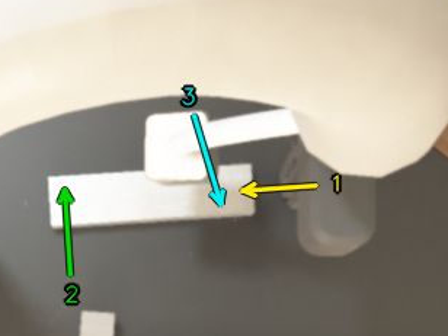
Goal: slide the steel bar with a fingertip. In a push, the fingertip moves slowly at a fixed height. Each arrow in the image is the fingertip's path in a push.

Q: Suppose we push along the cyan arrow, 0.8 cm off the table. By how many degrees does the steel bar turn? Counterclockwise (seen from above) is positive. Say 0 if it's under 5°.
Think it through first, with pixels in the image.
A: The push goes from (194, 115) to (220, 203).
In the image, it goes mostly down.
The center of mass is at (151, 196).
The push's line passes right of the center of mass.
Pushing down, right of the center of mass, turns it clockwise.
Answer: -26
